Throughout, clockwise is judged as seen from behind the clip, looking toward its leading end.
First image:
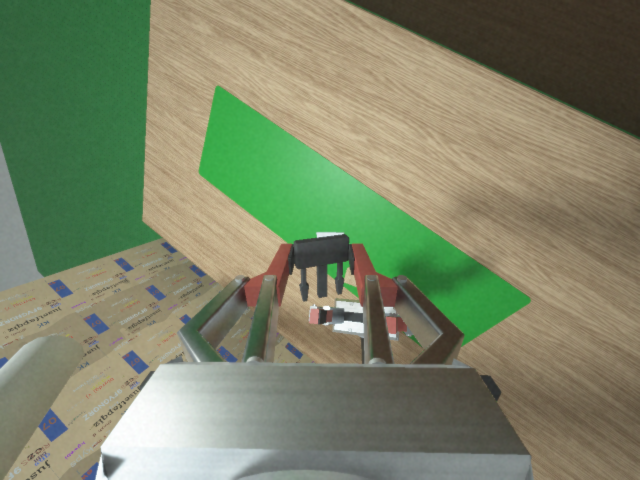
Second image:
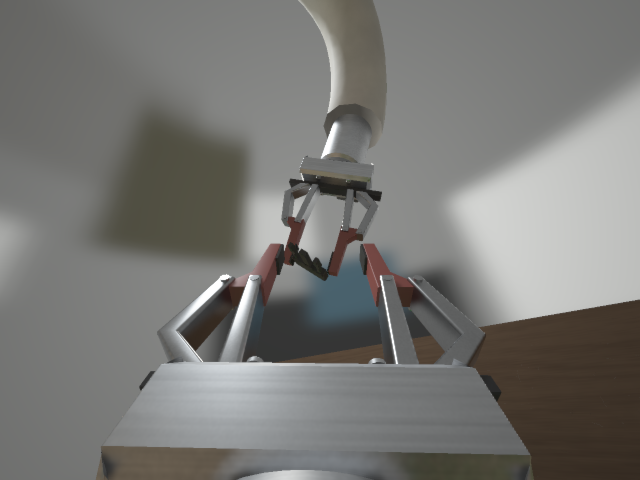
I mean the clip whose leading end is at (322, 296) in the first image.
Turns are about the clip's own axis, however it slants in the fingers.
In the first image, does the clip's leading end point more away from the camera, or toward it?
away
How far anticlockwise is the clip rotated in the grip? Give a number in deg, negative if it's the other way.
+18
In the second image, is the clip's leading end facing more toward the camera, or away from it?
toward
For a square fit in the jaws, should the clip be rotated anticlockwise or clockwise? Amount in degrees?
clockwise, 18°
